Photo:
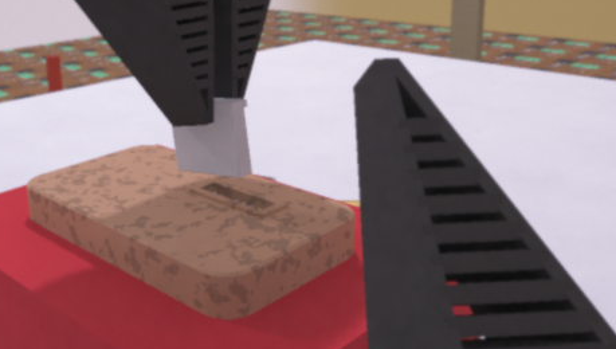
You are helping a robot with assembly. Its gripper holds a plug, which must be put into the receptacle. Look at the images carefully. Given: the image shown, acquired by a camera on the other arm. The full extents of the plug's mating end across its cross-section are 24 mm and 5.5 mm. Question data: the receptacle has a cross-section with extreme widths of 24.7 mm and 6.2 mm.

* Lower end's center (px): (213, 171)
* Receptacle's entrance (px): (236, 195)
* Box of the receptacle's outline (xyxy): [199, 182, 276, 210]
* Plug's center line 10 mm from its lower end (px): (209, 136)
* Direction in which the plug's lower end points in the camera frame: [0.14, 0.98, 0.16]
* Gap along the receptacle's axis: 9.3 mm
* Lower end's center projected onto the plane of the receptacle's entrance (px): (215, 202)
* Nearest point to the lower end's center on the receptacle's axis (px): (235, 165)
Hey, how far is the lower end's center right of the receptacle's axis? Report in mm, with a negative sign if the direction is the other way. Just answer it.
-6.2
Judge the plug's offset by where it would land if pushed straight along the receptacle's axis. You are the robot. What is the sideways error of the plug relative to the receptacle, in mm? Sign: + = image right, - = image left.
-6.2 mm
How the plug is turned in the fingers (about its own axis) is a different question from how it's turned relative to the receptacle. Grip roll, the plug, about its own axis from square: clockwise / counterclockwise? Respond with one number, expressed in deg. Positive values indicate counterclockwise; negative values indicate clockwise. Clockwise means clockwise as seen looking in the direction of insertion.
0
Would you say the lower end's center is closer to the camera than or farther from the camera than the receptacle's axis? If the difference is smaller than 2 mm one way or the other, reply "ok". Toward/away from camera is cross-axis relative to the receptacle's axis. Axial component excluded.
Closer
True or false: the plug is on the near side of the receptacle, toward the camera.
True
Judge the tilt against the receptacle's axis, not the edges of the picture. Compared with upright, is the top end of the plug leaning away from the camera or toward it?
away
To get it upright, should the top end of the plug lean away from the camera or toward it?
toward
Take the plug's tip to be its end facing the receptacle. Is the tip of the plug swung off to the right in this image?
Yes.
